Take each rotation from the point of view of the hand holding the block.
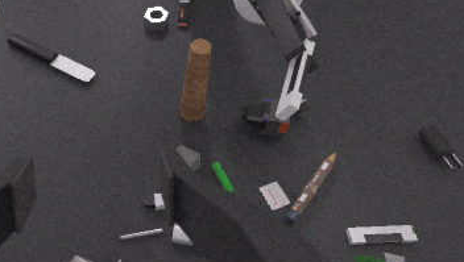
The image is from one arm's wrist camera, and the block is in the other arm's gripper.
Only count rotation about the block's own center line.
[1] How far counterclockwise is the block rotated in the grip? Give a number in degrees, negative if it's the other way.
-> -26
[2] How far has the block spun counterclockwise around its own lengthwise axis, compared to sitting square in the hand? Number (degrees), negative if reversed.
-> -26
